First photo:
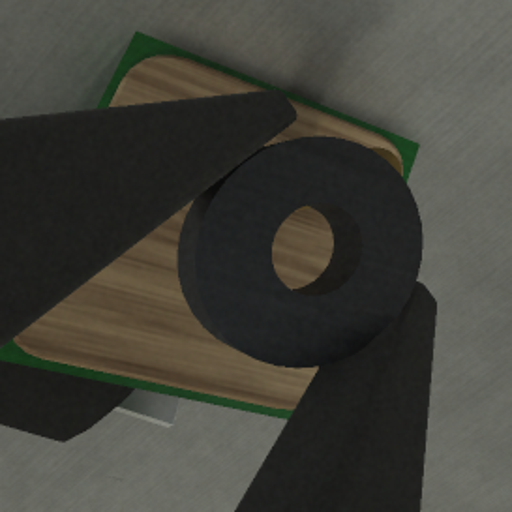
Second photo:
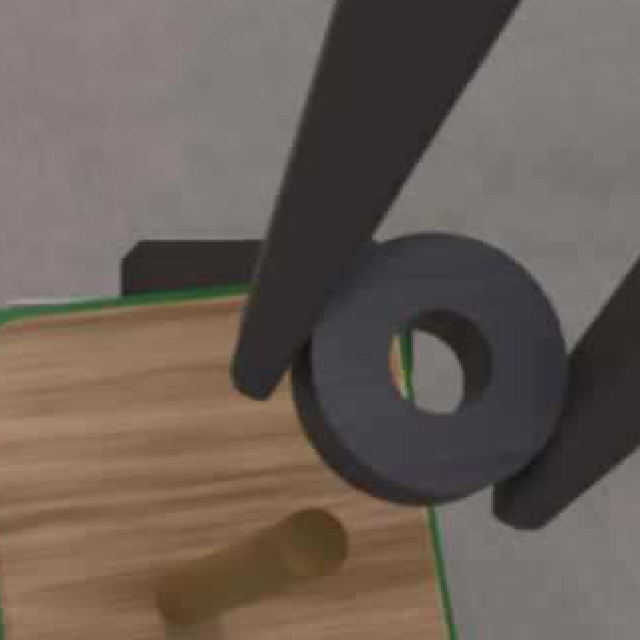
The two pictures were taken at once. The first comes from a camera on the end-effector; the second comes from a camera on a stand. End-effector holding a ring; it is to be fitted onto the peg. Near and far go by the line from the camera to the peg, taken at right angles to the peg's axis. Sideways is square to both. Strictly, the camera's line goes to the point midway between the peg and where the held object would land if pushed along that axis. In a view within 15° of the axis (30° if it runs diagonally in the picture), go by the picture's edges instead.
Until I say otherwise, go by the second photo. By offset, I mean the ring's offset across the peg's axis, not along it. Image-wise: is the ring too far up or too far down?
Too far up
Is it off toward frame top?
Yes
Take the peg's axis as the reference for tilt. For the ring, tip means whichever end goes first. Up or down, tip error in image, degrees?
Down 2°
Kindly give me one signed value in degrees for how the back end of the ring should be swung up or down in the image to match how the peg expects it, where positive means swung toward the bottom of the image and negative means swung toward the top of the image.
+2°
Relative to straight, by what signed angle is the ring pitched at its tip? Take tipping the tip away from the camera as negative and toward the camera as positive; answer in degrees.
-3°
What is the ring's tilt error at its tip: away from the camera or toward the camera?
The tip is off by 3° away from the camera.
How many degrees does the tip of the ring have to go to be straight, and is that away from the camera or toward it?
3°, toward the camera
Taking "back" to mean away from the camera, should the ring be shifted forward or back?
forward
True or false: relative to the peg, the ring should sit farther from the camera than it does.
False
